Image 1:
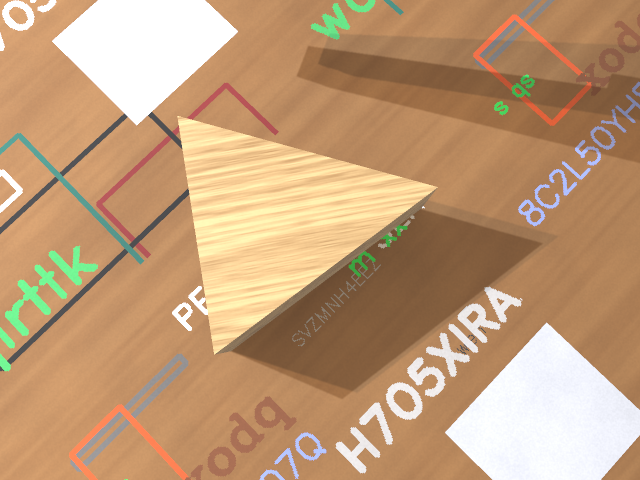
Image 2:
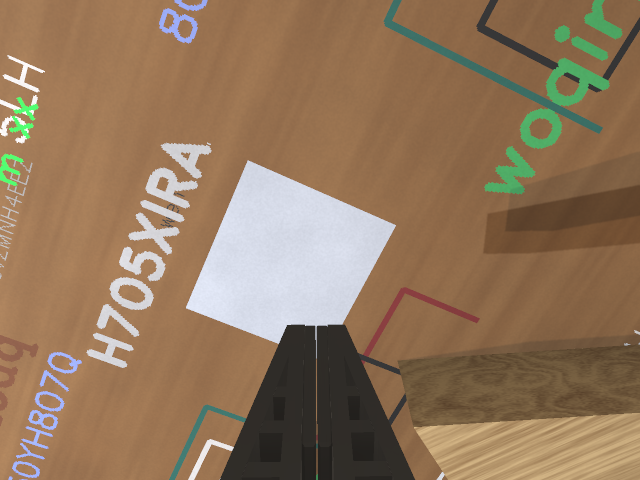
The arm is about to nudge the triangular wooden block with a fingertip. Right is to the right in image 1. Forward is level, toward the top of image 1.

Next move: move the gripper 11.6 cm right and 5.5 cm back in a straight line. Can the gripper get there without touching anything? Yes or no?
Yes
